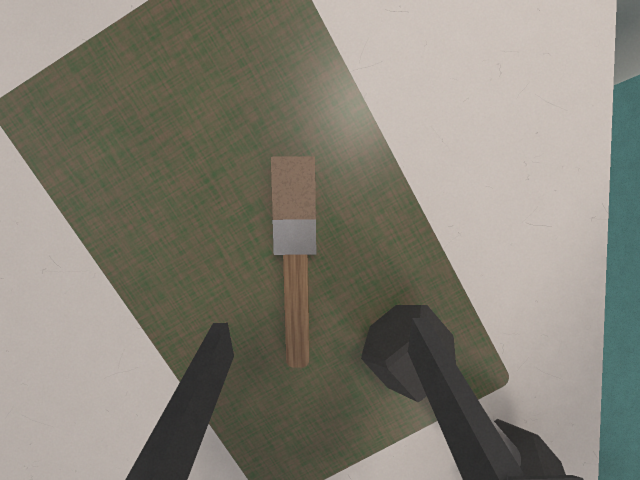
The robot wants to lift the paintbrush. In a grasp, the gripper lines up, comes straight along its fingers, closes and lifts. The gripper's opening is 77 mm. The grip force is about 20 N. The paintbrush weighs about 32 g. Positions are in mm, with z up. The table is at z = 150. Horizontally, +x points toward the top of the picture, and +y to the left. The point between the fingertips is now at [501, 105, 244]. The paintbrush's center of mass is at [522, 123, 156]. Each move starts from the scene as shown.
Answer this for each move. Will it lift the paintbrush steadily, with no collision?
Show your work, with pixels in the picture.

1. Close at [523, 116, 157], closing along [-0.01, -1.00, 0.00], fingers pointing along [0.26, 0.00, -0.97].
Open fingertips: [255, 252] and [355, 252]
Their height above the table: 7 mm
Way in: clear.
The fingers overlap it by 8 mm from their tips.
Width at the pads: 31 mm
Once gripped, the pads press on it head-on.
Weight: about 32 g
Center of mass: [295, 253]
The pads can hold that.
Answer: Yes

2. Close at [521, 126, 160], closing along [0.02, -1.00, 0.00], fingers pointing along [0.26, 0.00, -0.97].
Open fingertips: [241, 257] and [343, 255]
Their height above the table: 10 mm
Way in: clear.
The fingers overlap it by 5 mm from their tips.
Width at the pads: 31 mm
Once gripped, the pads press on it head-on.
Weight: about 32 g
Center of mass: [295, 253]
The pads can hold that.
Answer: Yes

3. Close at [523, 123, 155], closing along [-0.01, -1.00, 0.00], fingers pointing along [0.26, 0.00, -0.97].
Open fingertips: [246, 252] and [346, 252]
Their height above the table: 5 mm
Way in: clear.
The fingers overlap it by 9 mm from their tips.
Width at the pads: 31 mm
Once gripped, the pads press on it head-on.
Weight: about 32 g
Center of mass: [295, 253]
The pads can hold that.
Answer: Yes

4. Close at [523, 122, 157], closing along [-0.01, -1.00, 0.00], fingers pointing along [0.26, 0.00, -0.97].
Open fingertips: [247, 252] and [347, 253]
Their height above the table: 7 mm
Way in: clear.
The fingers overlap it by 8 mm from their tips.
Width at the pads: 31 mm
Once gripped, the pads press on it head-on.
Weight: about 32 g
Center of mass: [295, 253]
The pads can hold that.
Answer: Yes

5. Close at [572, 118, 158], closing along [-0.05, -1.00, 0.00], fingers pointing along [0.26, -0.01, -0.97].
Open fingertips: [250, 184] and [354, 189]
Their height above the table: 8 mm
Way in: clear.
The fingers overlap it by 7 mm from their tips.
Width at the pads: 31 mm
Once gripped, the pads press on it head-on.
Weight: about 32 g
Center of mass: [295, 253]
The pads can hold that.
Answer: Yes

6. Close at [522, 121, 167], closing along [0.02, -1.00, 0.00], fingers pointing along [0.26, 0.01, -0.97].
Open fingertips: [245, 258] and [351, 255]
Their height above the table: 17 mm
Way in: clear.
Between the pads: nothing. They close 3 mm short of it.
Answer: No
